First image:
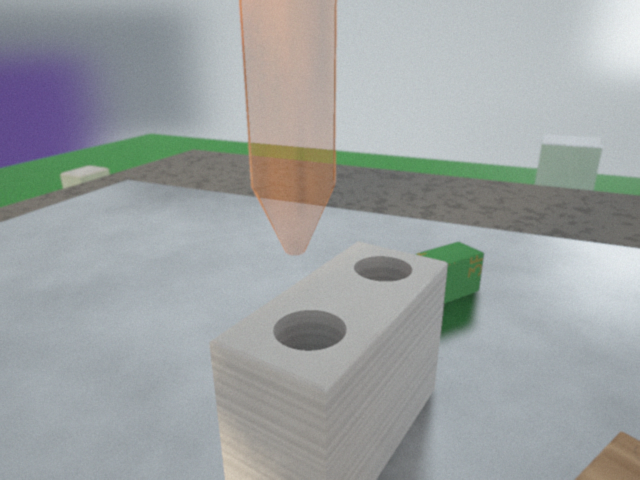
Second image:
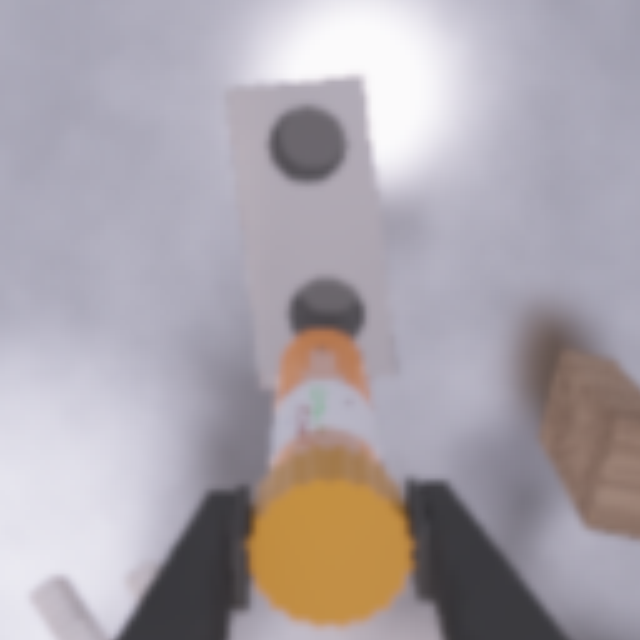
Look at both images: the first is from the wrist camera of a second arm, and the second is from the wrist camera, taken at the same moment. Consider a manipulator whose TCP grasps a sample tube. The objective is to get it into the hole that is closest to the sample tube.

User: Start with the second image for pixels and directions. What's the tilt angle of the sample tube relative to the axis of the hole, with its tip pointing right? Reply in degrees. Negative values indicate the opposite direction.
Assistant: -2
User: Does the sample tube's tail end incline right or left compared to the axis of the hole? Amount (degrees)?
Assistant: right, 2°
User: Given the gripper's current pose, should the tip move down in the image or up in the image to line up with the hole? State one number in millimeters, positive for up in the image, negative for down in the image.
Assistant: 4
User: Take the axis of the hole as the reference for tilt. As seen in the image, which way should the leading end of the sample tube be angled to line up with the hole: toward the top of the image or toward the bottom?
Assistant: bottom
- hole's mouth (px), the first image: (309, 328)
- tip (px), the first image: (295, 251)
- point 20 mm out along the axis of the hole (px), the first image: (308, 260)
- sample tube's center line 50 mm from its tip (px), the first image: (288, 23)
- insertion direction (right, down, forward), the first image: [0.01, 0.92, 0.38]
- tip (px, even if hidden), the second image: (321, 350)
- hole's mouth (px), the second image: (326, 315)
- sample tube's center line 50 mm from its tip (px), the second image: (323, 416)
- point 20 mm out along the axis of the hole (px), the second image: (324, 331)
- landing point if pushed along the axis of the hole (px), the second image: (323, 329)
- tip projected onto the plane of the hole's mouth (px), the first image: (297, 334)
